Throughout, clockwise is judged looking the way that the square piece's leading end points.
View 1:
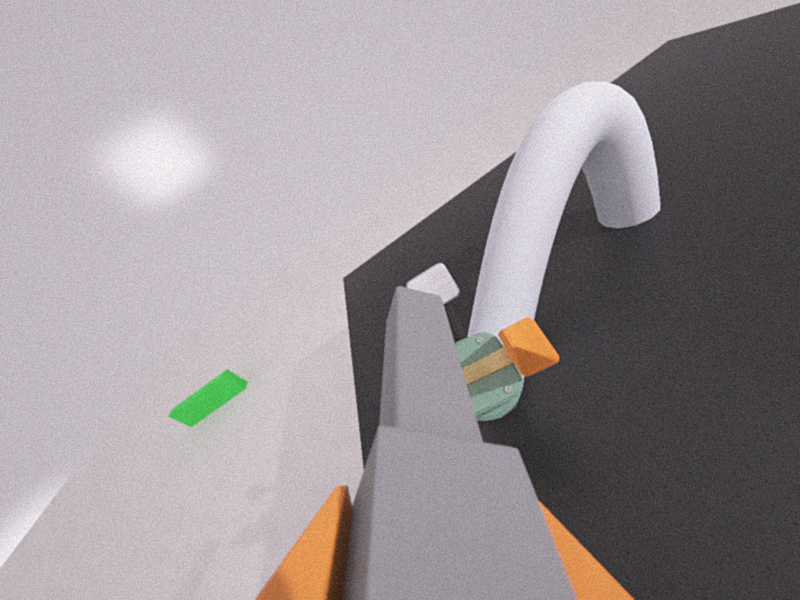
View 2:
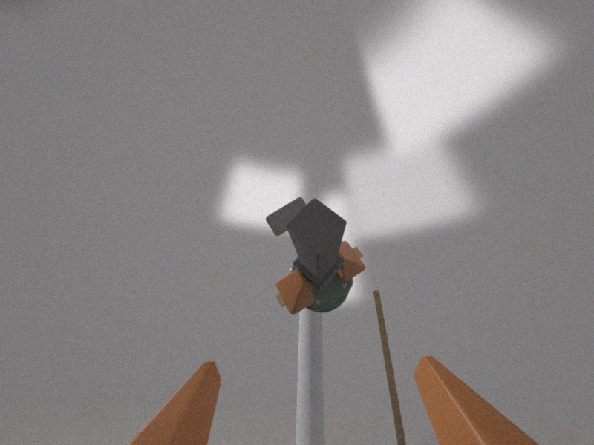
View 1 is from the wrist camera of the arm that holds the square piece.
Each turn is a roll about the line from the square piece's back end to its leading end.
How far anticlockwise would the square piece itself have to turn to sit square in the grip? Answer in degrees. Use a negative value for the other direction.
16.5
